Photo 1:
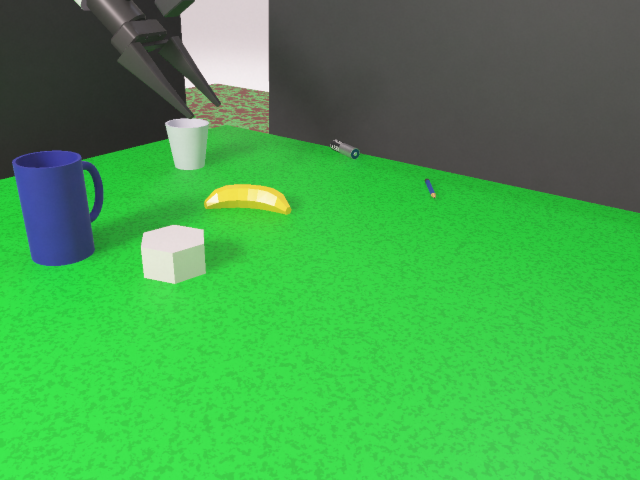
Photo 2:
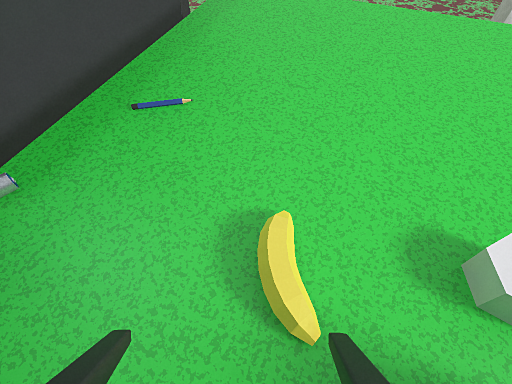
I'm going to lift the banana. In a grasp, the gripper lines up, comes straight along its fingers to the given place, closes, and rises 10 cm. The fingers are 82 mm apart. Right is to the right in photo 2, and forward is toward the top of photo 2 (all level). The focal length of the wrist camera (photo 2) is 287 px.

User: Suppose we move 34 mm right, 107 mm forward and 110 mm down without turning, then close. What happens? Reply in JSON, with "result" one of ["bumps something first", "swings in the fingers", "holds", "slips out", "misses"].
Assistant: {"result": "holds"}

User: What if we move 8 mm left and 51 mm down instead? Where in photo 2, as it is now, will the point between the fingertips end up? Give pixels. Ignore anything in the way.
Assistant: (220, 354)

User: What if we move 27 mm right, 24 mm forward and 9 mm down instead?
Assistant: (288, 286)
